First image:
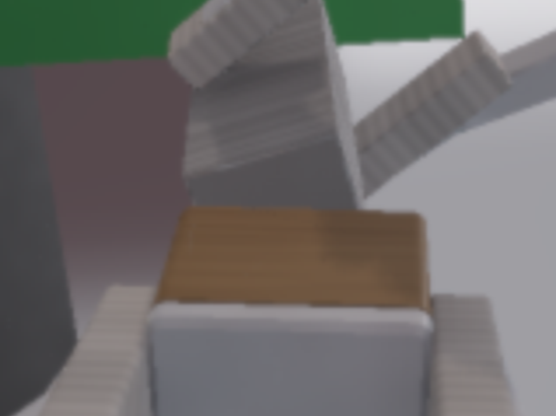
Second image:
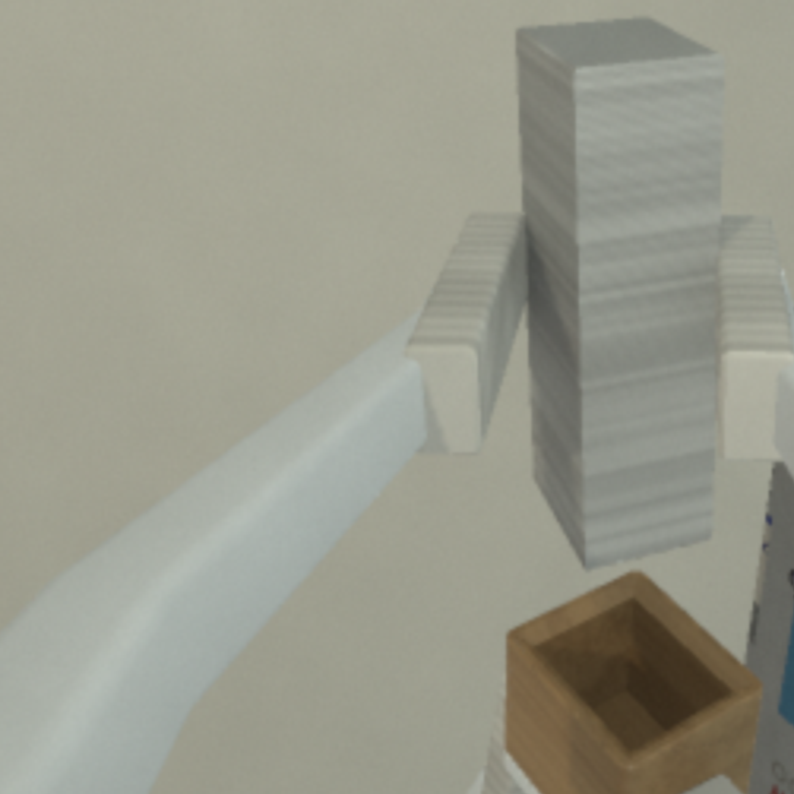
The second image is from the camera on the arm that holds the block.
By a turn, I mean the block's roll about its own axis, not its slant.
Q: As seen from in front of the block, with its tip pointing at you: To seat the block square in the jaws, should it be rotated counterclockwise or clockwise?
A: counterclockwise

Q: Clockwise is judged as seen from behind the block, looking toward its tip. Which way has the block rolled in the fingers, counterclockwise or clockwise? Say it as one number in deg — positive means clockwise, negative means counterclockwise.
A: -24.1

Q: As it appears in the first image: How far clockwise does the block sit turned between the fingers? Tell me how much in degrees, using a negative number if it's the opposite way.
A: 24.1

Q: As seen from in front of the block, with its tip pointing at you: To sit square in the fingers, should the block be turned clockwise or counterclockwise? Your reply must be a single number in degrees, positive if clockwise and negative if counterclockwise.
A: -24.1
